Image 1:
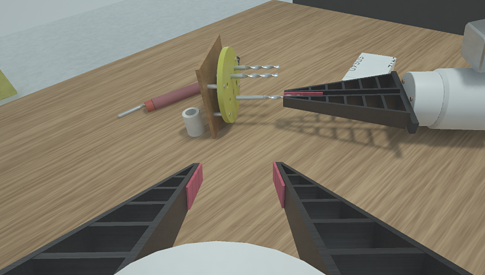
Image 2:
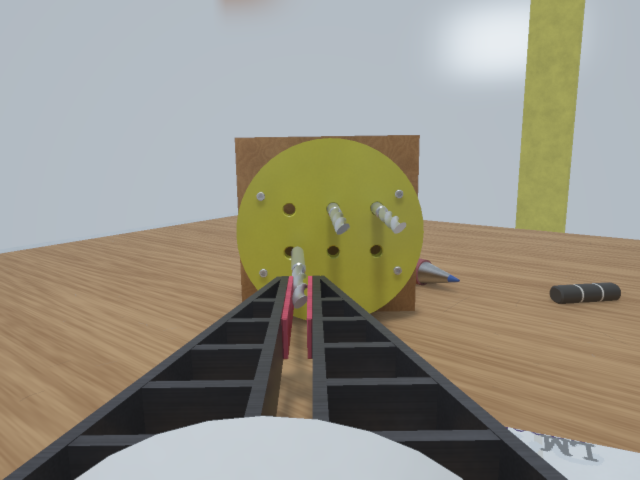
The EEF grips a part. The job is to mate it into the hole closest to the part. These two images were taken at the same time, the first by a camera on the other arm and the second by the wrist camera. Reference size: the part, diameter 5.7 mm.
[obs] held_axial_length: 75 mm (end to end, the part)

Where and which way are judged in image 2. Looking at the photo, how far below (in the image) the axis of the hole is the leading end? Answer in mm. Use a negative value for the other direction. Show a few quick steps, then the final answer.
Leading end at (297, 252), hole at (290, 252)
Gap along the axis ≈ 6.8 mm
Pushed straight in, it lands at (297, 249)
Its miss has a component of 3.6 px up in the image
Scale that way ≈ 2.0 px/mm
Offset = 3.6 / 2.0 = 1.8 mm
Answer: -1.8
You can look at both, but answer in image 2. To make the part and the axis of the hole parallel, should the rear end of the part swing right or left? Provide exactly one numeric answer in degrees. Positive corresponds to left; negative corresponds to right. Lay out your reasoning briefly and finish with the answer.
Leading end at (297, 252)
50 mm back along its center line: (299, 281)
If it were straight, that would be at (296, 281)
The difference has a component of 3.1 px right
At about 2.66 px/mm, that's 3.1 / 2.66 = 1.2 mm
Its rear end leans asin(1.2 / 50) = 1° that way, so its leading end points left
Answer: 1
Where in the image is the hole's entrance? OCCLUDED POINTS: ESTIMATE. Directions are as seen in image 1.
(230, 100)
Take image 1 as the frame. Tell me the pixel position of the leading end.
(236, 97)
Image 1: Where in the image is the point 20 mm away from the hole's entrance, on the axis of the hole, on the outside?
(246, 100)
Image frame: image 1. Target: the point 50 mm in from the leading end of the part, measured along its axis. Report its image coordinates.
(277, 97)
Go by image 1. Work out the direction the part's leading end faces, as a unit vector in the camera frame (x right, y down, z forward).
[-0.98, -0.01, 0.18]
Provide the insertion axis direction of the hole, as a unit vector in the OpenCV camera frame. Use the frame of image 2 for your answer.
[-0.02, -0.20, 0.98]
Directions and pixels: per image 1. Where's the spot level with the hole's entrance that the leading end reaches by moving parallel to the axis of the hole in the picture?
(230, 98)
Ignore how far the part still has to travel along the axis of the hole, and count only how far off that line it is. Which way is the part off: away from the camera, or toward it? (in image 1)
away
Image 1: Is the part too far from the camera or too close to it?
Too far from the camera, by 2.1 mm.
